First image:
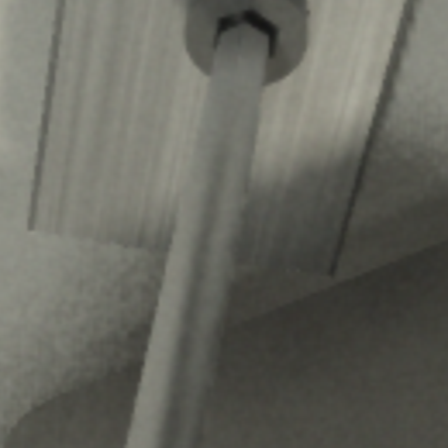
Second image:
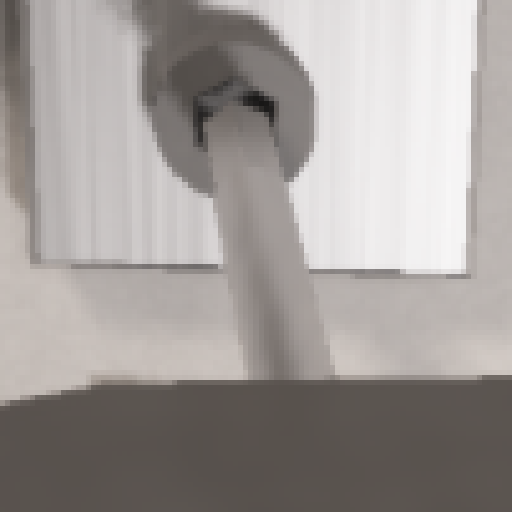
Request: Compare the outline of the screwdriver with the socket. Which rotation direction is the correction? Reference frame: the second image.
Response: Clockwise
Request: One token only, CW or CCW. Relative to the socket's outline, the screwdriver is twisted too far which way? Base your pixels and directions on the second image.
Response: CCW
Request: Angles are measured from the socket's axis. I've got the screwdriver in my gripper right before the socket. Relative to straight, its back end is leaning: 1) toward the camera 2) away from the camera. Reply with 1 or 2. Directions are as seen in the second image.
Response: 2
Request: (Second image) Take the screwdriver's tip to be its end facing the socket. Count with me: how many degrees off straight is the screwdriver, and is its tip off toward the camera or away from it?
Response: 5.4 degrees, toward the camera.
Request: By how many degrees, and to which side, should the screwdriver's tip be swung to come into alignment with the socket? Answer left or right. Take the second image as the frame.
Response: 5.1 degrees, right
